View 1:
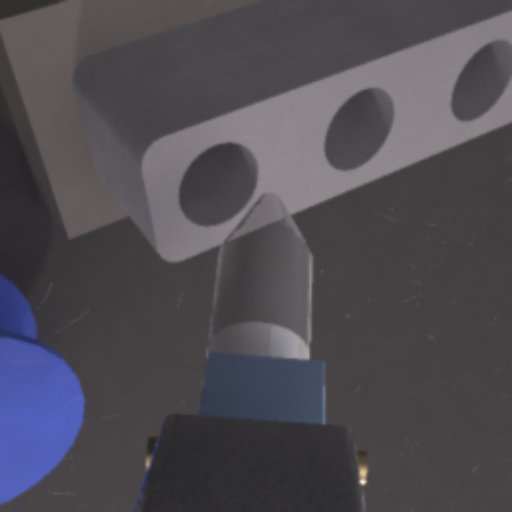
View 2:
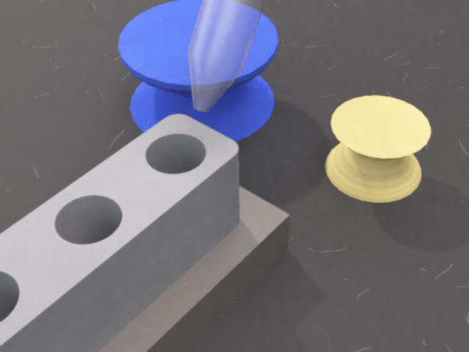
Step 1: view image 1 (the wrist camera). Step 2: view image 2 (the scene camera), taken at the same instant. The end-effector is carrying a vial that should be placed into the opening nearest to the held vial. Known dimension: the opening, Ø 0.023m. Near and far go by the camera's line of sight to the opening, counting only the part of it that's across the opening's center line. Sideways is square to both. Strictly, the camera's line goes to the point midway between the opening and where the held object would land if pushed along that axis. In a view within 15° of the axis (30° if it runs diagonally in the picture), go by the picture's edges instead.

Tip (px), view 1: [270, 201]
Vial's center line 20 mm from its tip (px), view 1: [265, 269]
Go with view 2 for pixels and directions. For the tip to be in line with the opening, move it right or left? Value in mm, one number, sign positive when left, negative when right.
10.2
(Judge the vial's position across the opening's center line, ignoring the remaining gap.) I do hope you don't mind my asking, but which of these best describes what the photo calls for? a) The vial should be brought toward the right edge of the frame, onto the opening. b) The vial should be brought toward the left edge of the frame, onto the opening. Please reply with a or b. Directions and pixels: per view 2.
b
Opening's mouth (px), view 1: [219, 186]
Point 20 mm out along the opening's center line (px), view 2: [171, 111]
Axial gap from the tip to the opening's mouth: 26.8 mm
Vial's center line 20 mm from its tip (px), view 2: [218, 53]
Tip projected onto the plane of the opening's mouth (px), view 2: [204, 167]
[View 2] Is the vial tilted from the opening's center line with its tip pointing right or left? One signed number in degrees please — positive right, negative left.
-21
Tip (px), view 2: [200, 109]
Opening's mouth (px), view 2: [175, 153]
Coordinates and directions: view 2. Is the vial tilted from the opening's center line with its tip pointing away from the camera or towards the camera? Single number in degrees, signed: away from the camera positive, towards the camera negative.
-28
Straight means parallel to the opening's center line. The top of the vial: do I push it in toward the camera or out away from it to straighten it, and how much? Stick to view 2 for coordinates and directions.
In toward the camera, 28 degrees
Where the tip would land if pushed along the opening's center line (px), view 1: [211, 138]
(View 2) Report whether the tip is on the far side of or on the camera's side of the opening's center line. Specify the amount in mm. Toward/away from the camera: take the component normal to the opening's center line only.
9.2 mm to the camera's side
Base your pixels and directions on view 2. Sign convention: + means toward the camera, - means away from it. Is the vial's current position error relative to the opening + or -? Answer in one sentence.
The error is +.
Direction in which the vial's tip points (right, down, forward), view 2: [-0.30, 0.92, 0.23]
